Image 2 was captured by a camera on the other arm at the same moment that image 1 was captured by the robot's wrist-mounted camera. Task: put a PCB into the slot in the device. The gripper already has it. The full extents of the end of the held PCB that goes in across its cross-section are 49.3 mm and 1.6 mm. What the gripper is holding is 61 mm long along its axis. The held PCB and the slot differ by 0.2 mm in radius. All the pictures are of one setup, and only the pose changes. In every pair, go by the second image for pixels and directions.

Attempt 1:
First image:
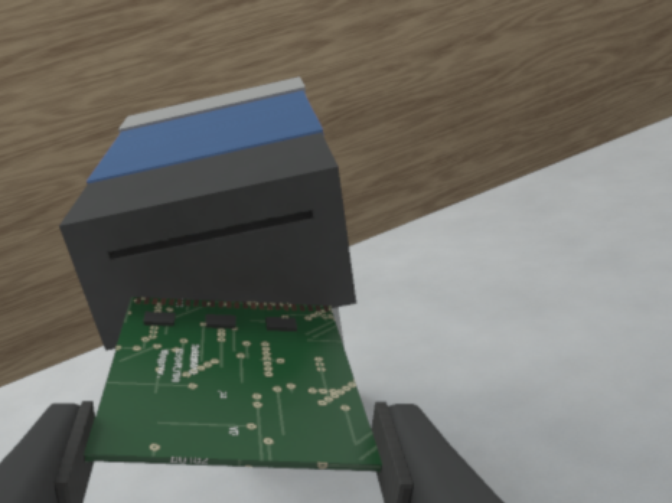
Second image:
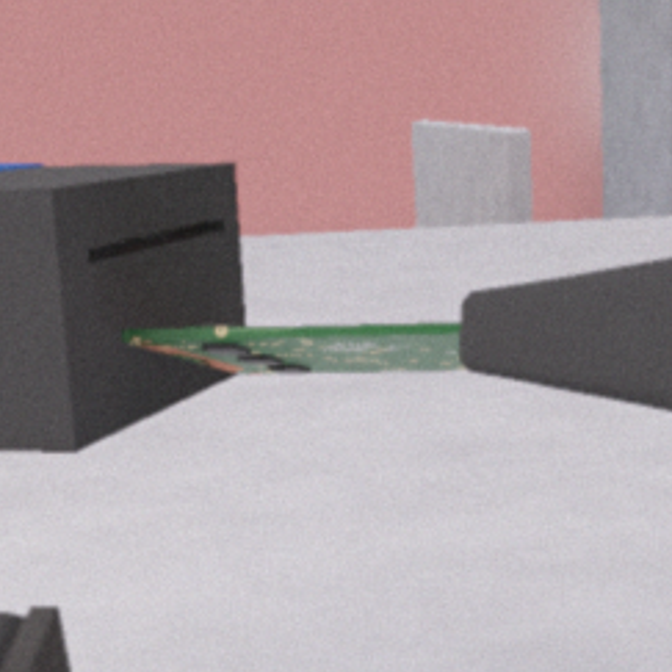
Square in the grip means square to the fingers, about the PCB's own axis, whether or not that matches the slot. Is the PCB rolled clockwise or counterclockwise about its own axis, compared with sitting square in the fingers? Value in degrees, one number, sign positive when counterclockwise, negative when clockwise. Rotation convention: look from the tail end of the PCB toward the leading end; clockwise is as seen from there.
-3
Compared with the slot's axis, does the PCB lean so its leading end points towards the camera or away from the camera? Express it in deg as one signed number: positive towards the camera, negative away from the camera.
1
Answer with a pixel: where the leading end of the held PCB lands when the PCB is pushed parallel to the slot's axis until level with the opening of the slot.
x=176, y=354

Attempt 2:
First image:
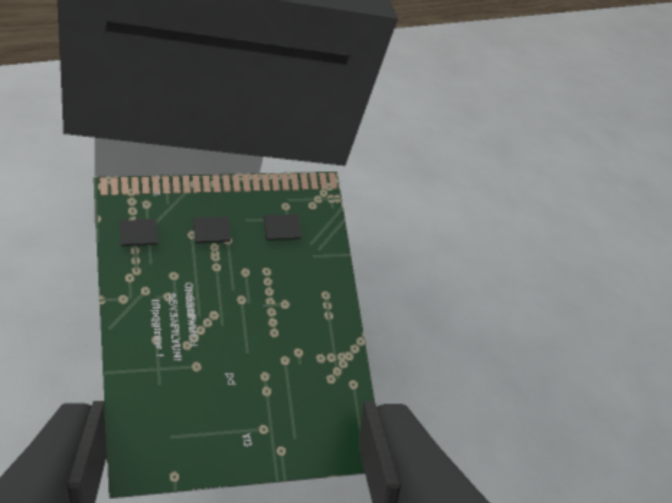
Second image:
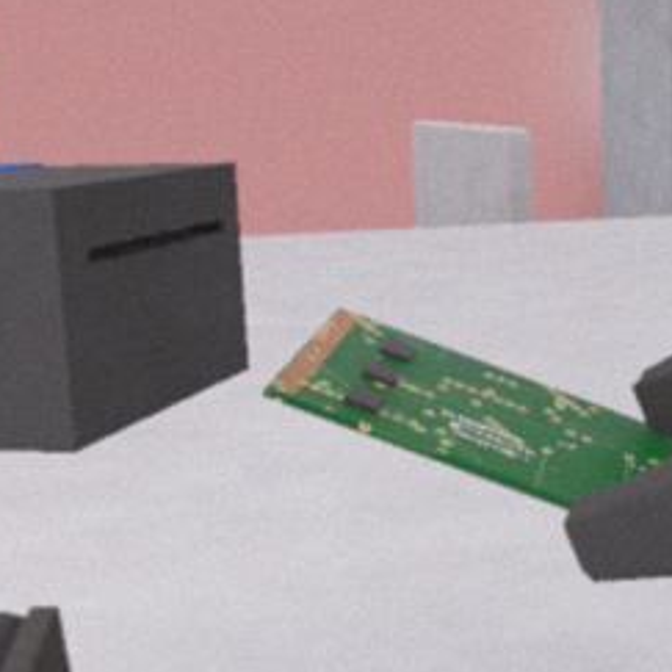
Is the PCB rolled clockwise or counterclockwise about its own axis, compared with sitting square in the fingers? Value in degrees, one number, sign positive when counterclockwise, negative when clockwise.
-7
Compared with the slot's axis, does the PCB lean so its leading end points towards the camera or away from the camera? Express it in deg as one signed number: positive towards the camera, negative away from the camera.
10
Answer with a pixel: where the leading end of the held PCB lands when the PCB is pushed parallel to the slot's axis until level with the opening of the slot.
x=169, y=347

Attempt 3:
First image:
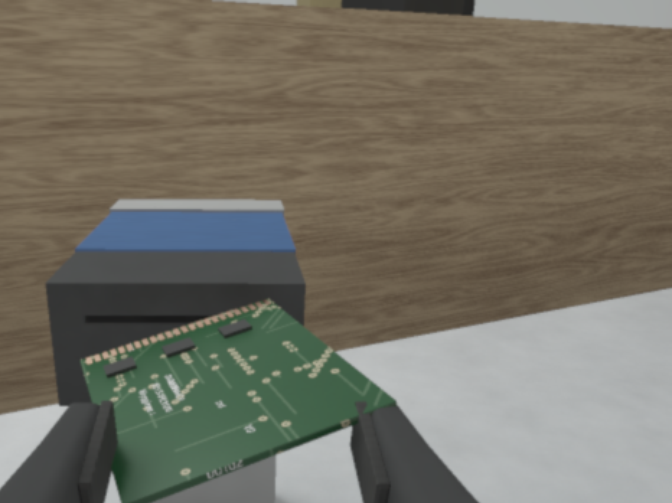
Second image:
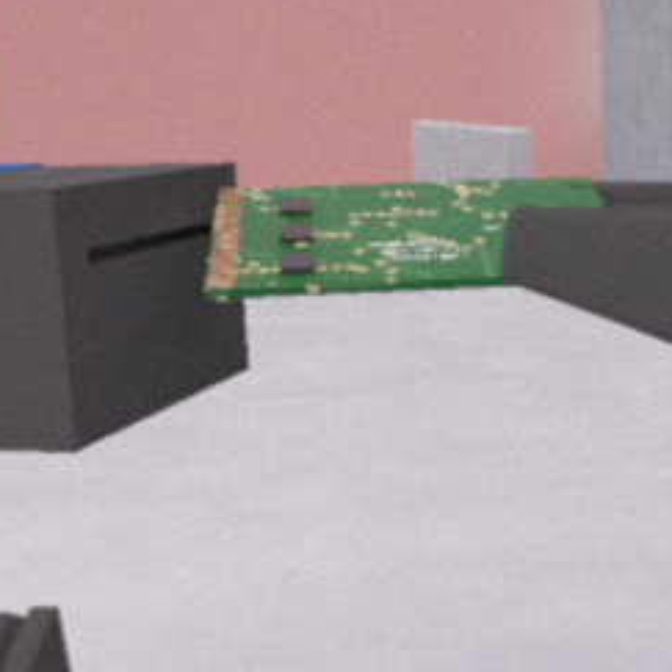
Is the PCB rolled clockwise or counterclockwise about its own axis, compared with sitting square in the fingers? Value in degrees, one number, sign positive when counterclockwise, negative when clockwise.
13
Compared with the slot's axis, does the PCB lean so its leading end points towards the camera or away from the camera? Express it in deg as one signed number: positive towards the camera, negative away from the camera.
19
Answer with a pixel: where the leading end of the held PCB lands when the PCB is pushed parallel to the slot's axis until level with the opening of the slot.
x=163, y=240
